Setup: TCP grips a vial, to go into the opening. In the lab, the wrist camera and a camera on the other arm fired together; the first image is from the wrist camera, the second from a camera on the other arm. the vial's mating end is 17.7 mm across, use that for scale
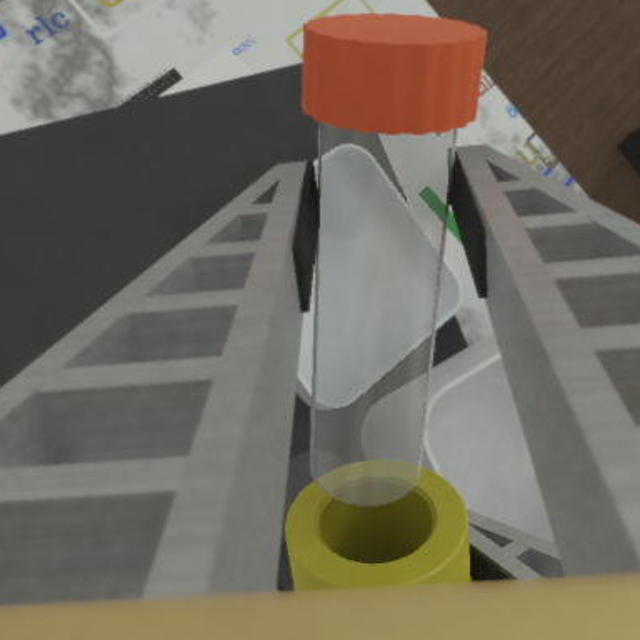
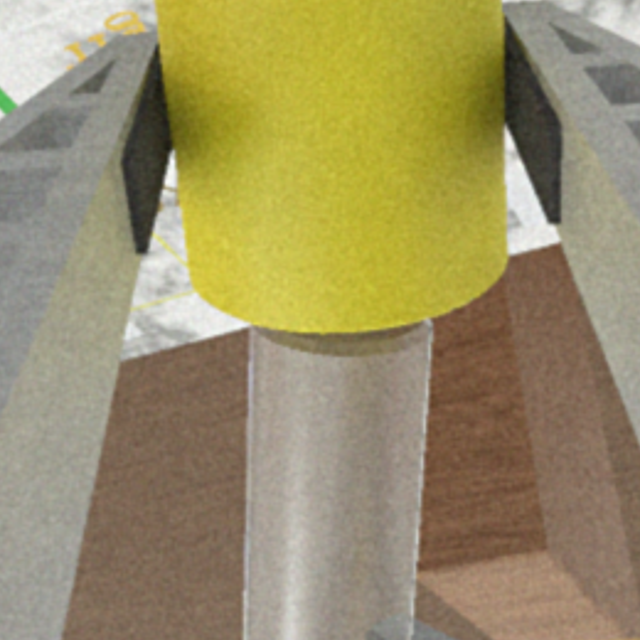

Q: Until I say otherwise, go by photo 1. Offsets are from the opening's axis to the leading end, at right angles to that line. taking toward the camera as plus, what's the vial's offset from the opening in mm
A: -3.3 mm
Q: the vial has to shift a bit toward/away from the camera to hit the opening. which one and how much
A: toward, 3.3 mm
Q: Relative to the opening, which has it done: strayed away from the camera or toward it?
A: away
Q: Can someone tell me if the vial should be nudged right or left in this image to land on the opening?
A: It should be nudged right.
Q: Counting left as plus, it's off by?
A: 0.9 mm
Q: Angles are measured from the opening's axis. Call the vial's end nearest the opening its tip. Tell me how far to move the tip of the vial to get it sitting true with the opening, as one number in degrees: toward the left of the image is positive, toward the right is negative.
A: -8°
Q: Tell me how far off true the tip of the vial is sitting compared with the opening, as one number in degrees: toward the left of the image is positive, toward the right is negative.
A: 8°
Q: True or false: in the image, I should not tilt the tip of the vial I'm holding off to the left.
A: True
